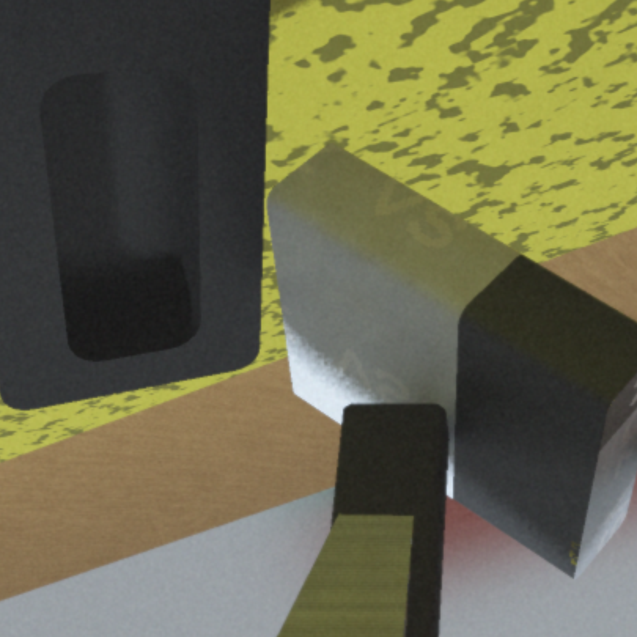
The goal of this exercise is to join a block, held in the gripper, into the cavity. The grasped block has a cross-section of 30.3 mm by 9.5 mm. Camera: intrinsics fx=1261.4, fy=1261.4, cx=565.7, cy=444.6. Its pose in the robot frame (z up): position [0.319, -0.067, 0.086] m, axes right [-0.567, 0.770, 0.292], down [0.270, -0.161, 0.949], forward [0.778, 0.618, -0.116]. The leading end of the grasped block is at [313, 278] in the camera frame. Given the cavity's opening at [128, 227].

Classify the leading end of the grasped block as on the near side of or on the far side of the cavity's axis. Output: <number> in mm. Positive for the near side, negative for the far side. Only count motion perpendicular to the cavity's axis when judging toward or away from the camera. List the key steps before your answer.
Leading end at [313, 278], cavity at [128, 227]
Gap along the axis ≈ 9.5 mm
Pushed straight in, it lands at [282, 220]
Its miss has a component of 52.4 px to the far side
Scale that way ≈ 7.78 px/mm
Offset = 52.4 / 7.78 = 6.7 mm
=> -6.7
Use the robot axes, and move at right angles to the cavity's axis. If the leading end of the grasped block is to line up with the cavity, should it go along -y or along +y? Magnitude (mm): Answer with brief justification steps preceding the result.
Move right ≈ -14.0 mm, along [-0.48, 0.86, -0.16]
Move to the far side ≈ -6.7 mm, along [0.73, 0.50, 0.47]
y: -14.0 × 0.86 + -6.7 × 0.5 = -15.4 mm
=> -y, 15.4 mm
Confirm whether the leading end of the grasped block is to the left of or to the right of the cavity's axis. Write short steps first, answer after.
Leading end at [313, 278], cavity at [128, 227]
Gap along the axis ≈ 9.5 mm
Pushed straight in, it lands at [282, 220]
Its miss has a component of 142.2 px right
Scale that way ≈ 10.14 px/mm
Offset = 142.2 / 10.14 = 14.0 mm
=> right
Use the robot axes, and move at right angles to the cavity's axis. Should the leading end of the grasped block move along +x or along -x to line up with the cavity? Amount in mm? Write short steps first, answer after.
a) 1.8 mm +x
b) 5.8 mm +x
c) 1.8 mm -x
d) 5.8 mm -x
Move right ≈ -14.0 mm, along [-0.48, 0.86, -0.16]
Move to the far side ≈ -6.7 mm, along [0.73, 0.50, 0.47]
x: -14.0 × -0.48 + -6.7 × 0.73 = 1.8 mm
=> a
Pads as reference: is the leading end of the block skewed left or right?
left
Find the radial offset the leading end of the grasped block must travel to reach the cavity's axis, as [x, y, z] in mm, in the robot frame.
[1.8, -15.4, -0.9]
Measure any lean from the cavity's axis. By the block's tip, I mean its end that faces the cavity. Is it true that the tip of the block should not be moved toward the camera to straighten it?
Yes
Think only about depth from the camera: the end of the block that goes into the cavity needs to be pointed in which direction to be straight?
Away from the camera
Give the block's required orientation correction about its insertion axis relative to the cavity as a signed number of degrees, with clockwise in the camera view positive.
10°
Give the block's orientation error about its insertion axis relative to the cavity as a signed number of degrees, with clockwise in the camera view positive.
-10°
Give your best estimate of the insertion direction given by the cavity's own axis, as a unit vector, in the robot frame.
[0.48, 0.11, -0.87]
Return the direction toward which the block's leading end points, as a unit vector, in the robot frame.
[0.53, -0.38, -0.76]
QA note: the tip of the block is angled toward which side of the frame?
Left
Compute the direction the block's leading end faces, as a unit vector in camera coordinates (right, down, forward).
[-0.82, -0.52, 0.26]
